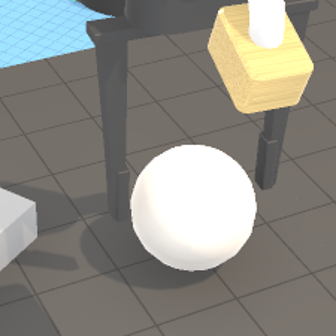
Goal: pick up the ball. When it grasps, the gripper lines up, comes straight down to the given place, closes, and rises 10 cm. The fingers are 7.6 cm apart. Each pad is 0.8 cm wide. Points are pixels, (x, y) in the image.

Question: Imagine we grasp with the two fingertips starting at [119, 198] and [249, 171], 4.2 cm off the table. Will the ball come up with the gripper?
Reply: Yes
